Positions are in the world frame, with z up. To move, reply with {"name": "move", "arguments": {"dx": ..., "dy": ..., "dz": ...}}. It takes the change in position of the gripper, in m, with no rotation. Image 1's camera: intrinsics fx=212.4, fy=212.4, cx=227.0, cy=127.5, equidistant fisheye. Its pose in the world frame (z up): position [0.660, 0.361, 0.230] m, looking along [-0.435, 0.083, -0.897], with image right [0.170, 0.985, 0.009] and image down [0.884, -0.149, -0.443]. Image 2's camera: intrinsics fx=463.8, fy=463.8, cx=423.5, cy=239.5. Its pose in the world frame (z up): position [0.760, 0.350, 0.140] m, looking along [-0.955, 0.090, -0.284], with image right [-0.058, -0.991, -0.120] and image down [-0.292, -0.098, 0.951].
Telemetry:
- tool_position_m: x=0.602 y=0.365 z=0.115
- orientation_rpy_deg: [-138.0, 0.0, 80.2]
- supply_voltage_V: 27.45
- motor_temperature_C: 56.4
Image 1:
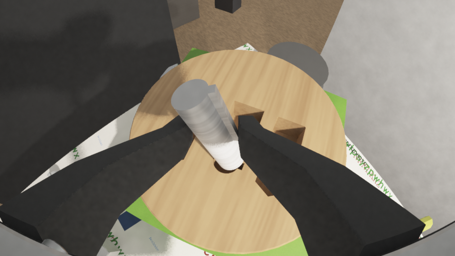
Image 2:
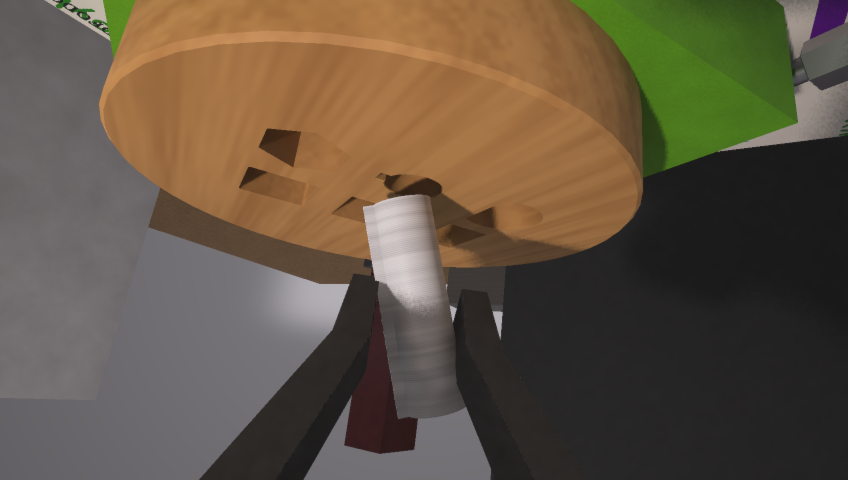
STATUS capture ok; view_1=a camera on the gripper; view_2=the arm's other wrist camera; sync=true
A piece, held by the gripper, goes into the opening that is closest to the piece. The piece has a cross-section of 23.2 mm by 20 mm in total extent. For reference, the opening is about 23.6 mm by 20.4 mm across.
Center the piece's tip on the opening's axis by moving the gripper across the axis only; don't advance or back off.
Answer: {"name": "move", "arguments": {"dx": -0.001, "dy": -0.003, "dz": 0.000}}
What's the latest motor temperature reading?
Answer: 56.4 C
